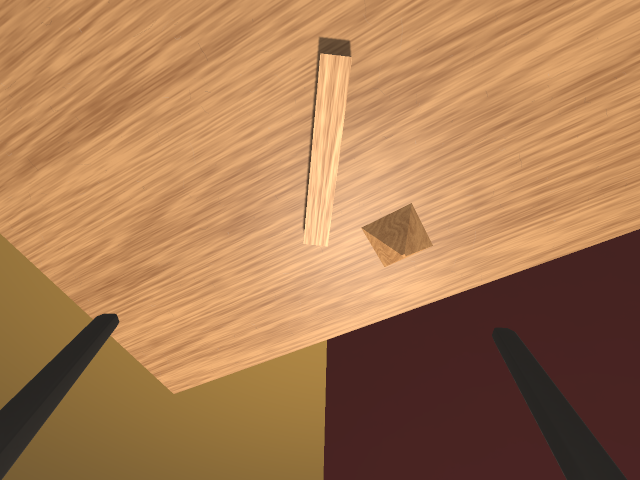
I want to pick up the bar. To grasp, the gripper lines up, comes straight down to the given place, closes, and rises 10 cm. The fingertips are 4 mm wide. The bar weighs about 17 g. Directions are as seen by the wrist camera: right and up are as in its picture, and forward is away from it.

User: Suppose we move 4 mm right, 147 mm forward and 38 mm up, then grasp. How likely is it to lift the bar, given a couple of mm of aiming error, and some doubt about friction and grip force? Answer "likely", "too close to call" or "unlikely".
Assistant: too close to call

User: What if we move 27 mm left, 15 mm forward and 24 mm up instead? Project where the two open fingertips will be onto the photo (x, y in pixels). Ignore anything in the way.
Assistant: [61, 235] and [384, 245]

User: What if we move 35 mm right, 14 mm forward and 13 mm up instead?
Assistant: [251, 267] and [580, 278]

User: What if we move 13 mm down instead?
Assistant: [118, 363] and [492, 378]
